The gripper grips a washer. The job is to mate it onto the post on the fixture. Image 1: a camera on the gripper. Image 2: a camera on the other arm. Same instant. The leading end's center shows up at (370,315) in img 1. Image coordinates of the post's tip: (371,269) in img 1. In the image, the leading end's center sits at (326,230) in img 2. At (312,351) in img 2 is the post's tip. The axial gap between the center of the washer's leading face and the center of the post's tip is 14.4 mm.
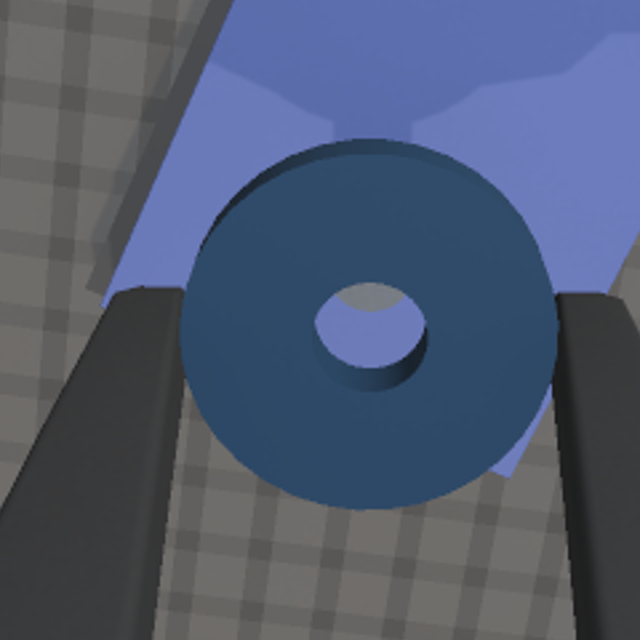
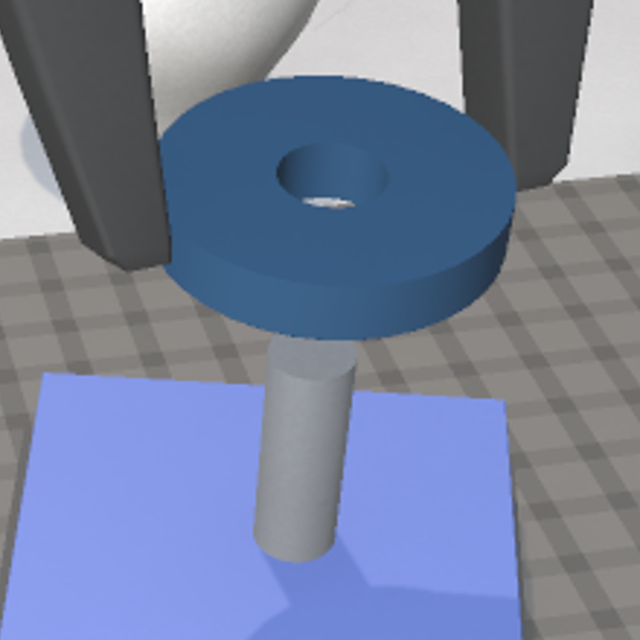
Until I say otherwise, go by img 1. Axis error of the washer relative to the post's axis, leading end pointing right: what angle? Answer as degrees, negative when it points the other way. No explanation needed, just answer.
0.2
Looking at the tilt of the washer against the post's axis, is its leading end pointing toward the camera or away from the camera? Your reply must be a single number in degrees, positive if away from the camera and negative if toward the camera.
0.0
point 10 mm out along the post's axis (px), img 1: (371,301)
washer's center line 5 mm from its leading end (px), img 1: (370,334)
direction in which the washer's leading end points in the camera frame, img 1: [-0.05, -0.30, 0.95]
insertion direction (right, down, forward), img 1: [-0.05, -0.30, 0.95]
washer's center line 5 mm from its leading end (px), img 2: (331,184)
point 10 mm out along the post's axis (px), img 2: (321,268)
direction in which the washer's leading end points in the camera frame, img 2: [0.00, 0.69, 0.72]
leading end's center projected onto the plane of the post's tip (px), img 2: (313,352)
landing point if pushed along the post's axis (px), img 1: (370,268)
